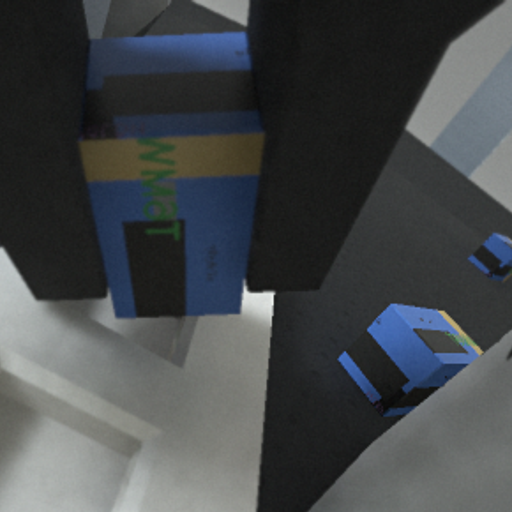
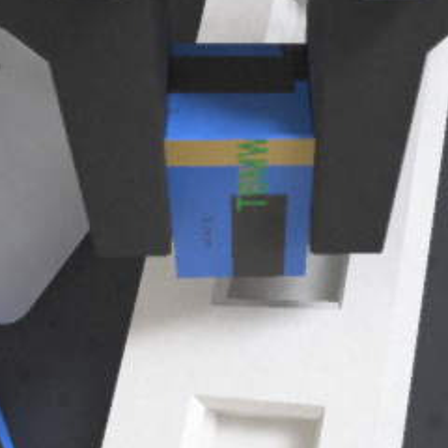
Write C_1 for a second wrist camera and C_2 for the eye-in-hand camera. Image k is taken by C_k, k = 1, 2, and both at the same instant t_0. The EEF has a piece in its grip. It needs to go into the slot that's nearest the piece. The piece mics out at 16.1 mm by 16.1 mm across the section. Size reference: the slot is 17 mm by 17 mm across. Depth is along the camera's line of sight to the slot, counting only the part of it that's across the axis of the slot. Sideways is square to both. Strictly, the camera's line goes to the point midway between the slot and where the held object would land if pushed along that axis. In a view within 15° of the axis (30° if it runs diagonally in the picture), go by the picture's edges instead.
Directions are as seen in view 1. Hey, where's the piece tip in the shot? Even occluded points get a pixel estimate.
[176, 271]
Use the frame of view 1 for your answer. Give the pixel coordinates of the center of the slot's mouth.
[133, 295]
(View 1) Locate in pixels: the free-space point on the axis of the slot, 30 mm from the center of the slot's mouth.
[254, 68]
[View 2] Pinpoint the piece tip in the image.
[240, 230]
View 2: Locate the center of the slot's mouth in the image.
[286, 236]
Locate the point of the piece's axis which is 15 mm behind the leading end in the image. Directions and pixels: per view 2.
[239, 148]
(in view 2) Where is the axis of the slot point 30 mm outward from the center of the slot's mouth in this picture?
[159, 138]
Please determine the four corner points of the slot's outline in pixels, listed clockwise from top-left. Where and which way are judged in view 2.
[244, 181], [353, 176], [332, 298], [221, 295]
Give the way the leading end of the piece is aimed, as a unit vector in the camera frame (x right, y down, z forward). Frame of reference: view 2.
[-0.04, 0.64, 0.77]
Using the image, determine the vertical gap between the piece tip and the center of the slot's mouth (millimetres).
5.7
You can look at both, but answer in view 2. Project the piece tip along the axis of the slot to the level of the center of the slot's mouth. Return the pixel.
[261, 245]
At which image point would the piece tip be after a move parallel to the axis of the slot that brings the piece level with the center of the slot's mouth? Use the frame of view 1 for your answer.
[157, 303]
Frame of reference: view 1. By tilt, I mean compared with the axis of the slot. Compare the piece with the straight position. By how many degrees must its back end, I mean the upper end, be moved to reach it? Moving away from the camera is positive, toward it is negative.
+24°
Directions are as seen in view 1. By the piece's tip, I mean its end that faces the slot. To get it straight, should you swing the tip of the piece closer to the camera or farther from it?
closer
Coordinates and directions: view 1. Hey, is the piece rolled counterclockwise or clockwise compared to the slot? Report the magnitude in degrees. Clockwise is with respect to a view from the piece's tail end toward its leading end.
17° counterclockwise
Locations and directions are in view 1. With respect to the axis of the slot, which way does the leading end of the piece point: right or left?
right
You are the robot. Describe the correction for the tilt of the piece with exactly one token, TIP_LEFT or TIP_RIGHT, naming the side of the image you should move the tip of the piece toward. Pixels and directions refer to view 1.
TIP_LEFT
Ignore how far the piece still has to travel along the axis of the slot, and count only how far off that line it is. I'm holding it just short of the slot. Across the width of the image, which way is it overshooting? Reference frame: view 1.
To the right.
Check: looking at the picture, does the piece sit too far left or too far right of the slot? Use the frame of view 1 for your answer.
Too far right
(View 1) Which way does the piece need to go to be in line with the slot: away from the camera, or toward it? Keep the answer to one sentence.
It needs to go toward the camera.
